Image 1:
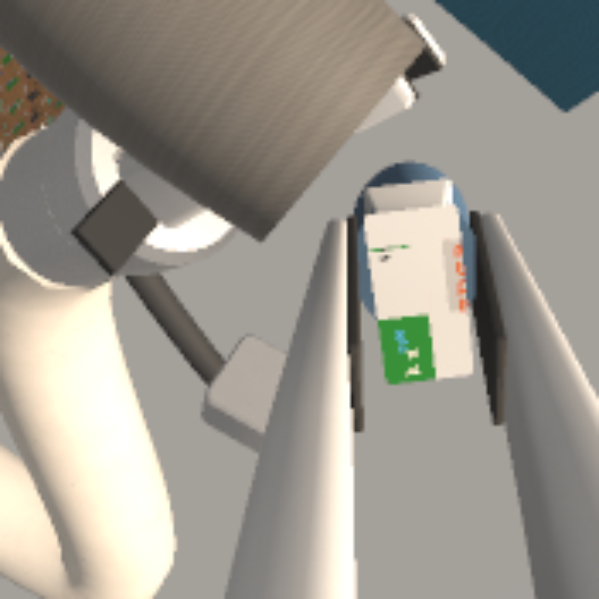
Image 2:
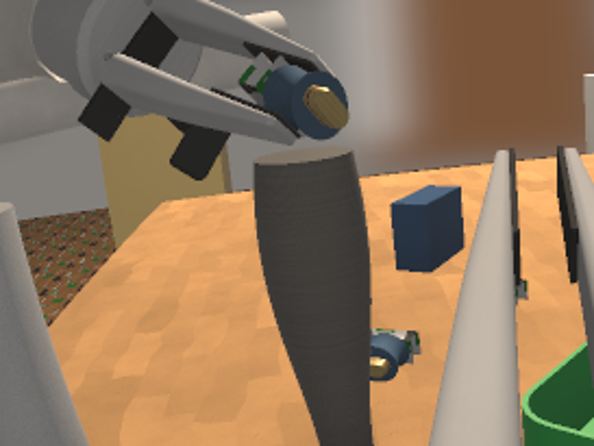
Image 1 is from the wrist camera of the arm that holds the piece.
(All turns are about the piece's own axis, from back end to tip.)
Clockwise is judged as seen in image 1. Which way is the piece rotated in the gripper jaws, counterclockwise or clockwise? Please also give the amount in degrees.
counterclockwise, 5°
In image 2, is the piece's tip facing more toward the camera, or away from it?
toward
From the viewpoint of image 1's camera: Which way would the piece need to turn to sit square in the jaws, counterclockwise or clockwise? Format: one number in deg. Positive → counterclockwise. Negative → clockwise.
-5
